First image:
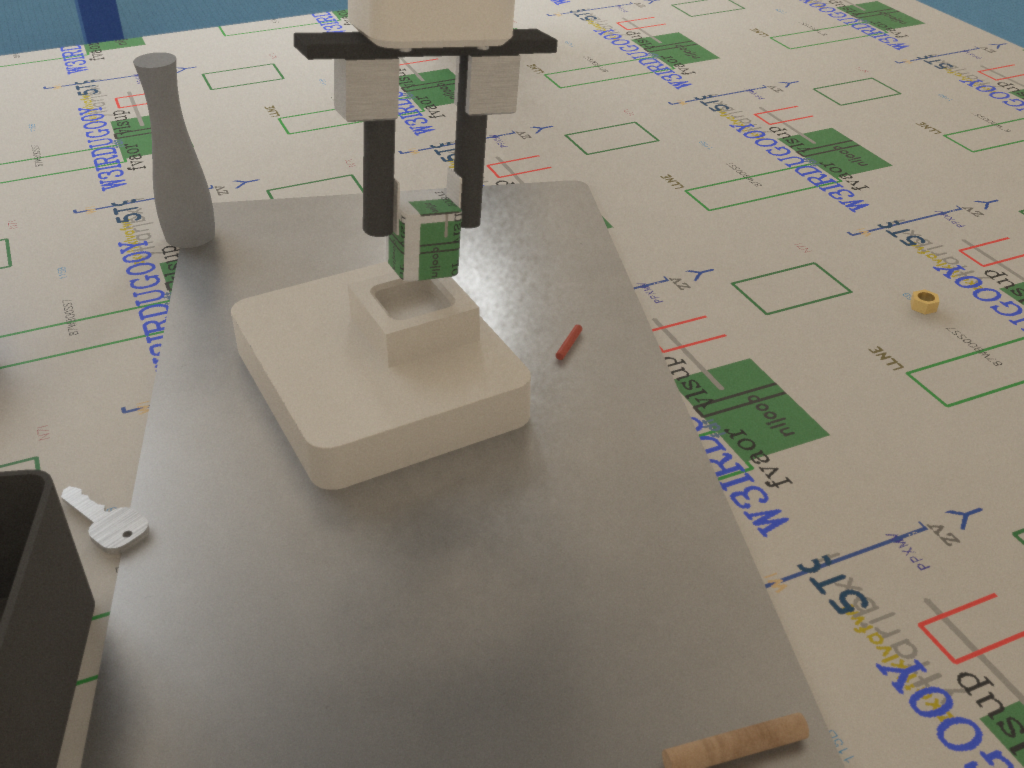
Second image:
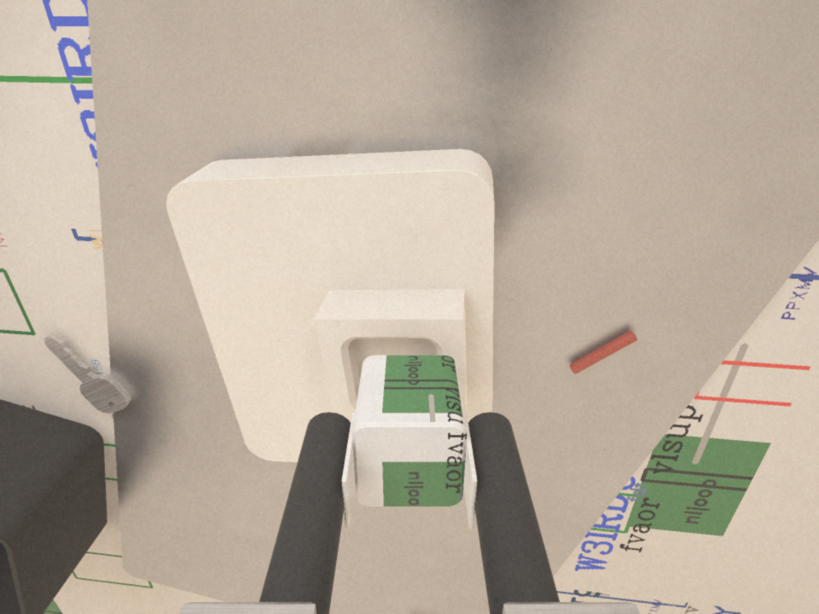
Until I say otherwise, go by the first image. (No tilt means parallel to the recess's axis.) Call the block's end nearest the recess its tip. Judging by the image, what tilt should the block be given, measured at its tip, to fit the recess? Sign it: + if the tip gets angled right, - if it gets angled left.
5°
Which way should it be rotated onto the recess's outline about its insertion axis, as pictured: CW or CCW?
CCW
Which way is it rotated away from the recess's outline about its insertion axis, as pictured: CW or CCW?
CW
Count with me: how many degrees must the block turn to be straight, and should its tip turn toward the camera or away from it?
7 degrees, away from the camera.
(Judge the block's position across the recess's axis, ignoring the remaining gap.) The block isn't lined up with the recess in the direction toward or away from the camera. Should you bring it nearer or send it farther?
Nearer
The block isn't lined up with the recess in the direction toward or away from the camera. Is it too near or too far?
Too far
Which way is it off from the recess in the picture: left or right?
Right
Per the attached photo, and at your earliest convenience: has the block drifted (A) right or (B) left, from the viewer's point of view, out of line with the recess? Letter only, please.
A
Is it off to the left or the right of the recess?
right
